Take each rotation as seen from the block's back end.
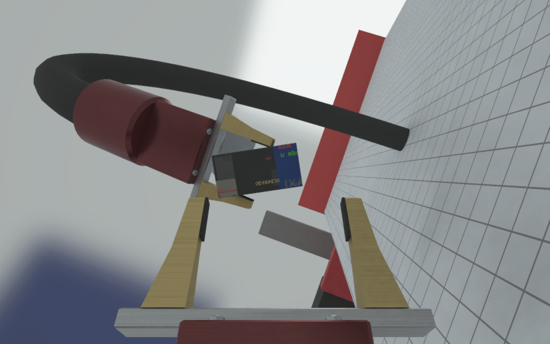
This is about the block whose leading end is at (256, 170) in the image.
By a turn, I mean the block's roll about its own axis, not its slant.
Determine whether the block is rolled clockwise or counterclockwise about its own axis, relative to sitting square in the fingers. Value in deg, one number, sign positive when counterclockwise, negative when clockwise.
-28

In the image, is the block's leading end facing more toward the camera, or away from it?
toward

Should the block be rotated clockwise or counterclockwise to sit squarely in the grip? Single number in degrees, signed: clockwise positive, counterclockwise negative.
-28
